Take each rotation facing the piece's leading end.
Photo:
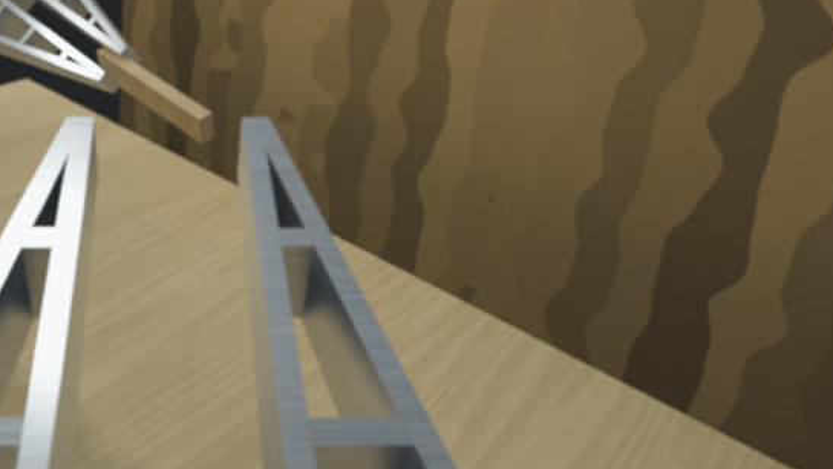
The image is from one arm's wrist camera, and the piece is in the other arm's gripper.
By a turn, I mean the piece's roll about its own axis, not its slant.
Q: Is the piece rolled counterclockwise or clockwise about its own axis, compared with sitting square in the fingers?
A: clockwise
